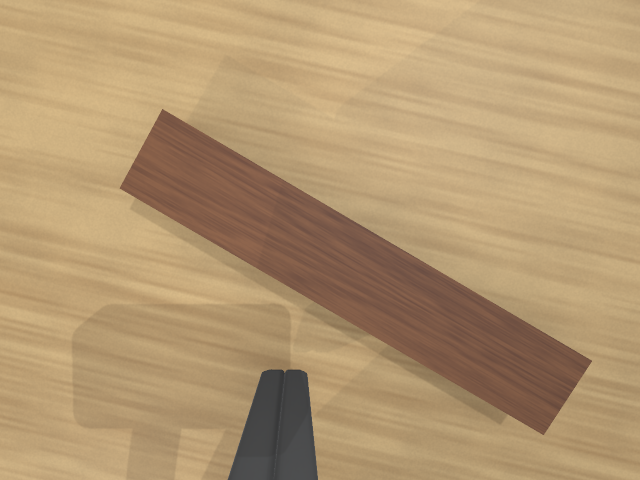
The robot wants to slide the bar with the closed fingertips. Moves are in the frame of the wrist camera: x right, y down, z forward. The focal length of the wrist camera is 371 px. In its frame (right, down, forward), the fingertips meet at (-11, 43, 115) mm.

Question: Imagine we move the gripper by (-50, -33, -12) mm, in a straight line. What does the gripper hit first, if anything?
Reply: Nothing

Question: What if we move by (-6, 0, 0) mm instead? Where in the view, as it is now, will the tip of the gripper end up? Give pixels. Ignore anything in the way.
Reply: (265, 378)

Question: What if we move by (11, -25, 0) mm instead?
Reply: (321, 298)
